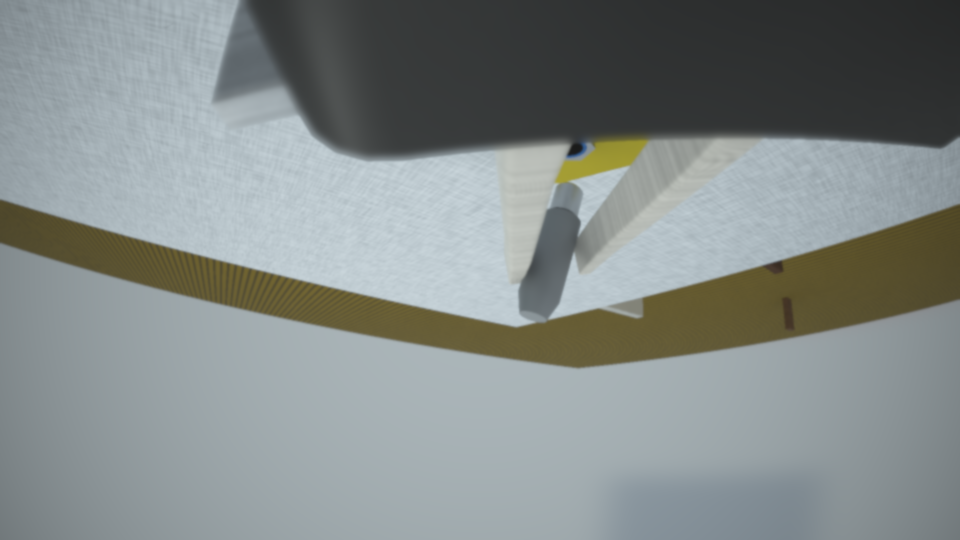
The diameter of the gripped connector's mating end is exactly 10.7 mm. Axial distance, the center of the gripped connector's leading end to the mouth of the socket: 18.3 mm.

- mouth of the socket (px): (569, 147)
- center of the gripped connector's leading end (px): (570, 188)
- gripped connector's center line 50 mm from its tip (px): (534, 312)
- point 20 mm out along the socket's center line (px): (570, 192)
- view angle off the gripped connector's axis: 56 degrees
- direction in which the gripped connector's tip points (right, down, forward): [0.32, -0.88, 0.35]
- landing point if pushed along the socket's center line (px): (569, 147)
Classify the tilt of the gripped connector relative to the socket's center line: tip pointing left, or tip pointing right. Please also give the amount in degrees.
right, 14 degrees
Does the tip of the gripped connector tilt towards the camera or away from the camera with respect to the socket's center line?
away
